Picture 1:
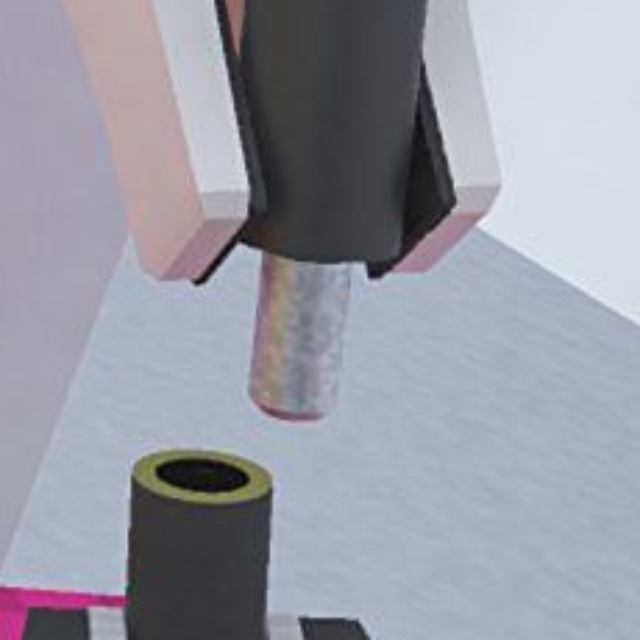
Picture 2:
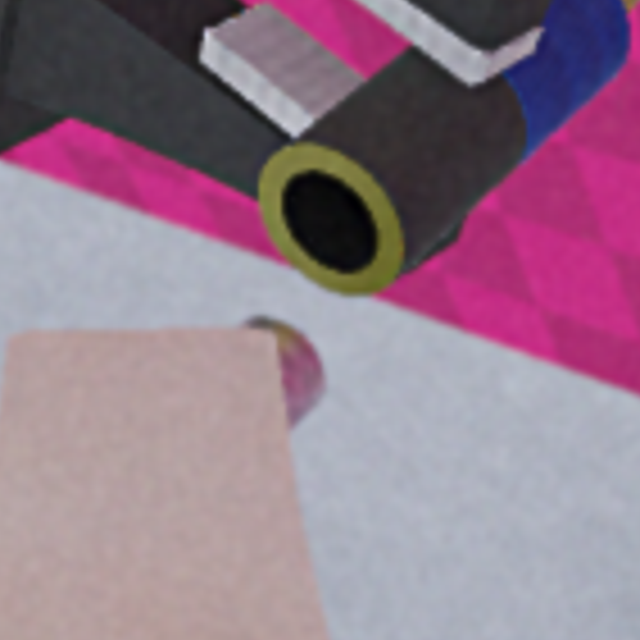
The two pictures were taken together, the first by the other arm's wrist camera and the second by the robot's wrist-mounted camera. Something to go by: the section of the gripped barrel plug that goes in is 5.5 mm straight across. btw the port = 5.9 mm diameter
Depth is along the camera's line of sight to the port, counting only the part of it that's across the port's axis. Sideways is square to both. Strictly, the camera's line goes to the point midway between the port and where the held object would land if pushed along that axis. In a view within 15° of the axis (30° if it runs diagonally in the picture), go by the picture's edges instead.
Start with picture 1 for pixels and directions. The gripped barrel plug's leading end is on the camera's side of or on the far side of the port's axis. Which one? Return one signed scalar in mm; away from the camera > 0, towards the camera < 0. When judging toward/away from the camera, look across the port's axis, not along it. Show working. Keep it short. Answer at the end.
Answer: Picture 1: tip at (290,411), port at (202,475)
Picture 2: tip at (290,353), port at (329,221)
Let g be the gap along the axis, d the offset away from picture 1's camera, and s the offset to the right in picture 1
s ≈ 5.2 mm
In picture 1 it looks 4.3 mm out along the axis: 0.93 g + 0.36 d - 0.01 s = 4.3
In picture 2 it looks 3.7 mm across the axis (down is positive): 0.97 d + 0.23 s = 3.7
Solving: g = 3.7 mm, d = 2.6 mm
Answer: 2.6
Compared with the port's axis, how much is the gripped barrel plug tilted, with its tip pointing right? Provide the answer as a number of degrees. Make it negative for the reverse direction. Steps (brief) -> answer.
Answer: Tip at (290,411)
20 mm back along its center line: (324,95)
If it were straight, that would be at (309,95)
The difference has a component of 16.1 px right
At about 16.71 px/mm, that's 16.1 / 16.71 = 1.0 mm
Its rear end leans asin(1.0 / 20) = 3° that way, so its tip points left
Answer: -3
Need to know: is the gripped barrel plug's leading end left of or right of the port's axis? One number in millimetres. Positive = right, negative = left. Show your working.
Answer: Tip at (290,411), port at (202,475)
Gap along the axis ≈ 3.7 mm
Pushed straight in, it lands at (287,468)
Its miss has a component of 84.7 px right
Scale that way ≈ 16.37 px/mm
Offset = 84.7 / 16.37 = 5.2 mm
Answer: 5.2
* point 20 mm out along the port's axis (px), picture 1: (218,157)
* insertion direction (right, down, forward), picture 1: [-0.03, 0.99, 0.13]
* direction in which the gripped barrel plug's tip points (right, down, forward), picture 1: [-0.08, 0.99, 0.12]
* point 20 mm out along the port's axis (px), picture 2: (77,439)
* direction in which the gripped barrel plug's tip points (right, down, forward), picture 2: [0.61, -0.49, 0.63]
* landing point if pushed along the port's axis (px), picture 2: (331,315)
